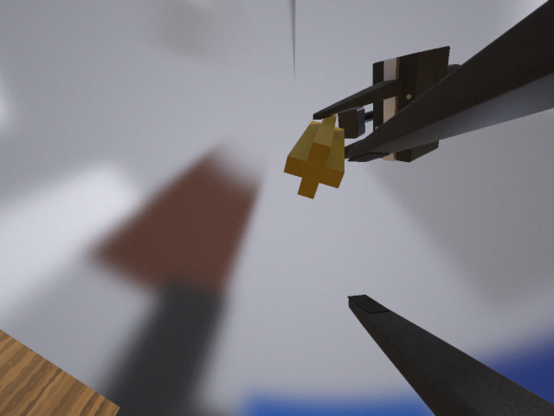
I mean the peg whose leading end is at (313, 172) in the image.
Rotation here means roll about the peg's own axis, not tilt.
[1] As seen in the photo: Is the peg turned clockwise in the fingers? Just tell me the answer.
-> Yes
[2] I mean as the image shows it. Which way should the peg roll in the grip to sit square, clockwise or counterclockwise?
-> Counterclockwise
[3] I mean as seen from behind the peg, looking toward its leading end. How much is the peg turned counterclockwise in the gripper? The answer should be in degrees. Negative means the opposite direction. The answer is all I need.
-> +23.8
